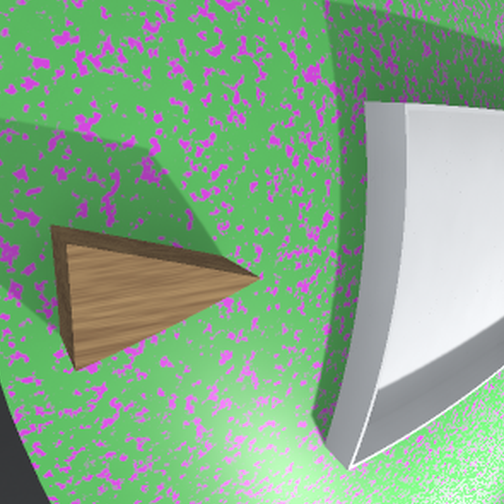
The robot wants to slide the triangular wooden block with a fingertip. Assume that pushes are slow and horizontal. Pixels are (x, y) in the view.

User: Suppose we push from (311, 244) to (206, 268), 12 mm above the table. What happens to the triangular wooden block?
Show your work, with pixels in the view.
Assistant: In the view, it goes mostly left.
The center of mass is at (128, 285).
The push's line passes through the center of mass.
Pushing left, through the center of mass, slides it with almost no turn.
Answer: It slides along with almost no turn.
